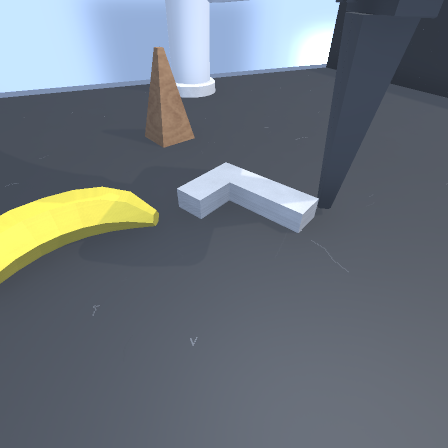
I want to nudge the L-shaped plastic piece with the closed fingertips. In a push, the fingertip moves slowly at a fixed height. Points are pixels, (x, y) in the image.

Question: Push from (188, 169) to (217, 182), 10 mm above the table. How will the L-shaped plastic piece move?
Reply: It slides along with almost no turn.
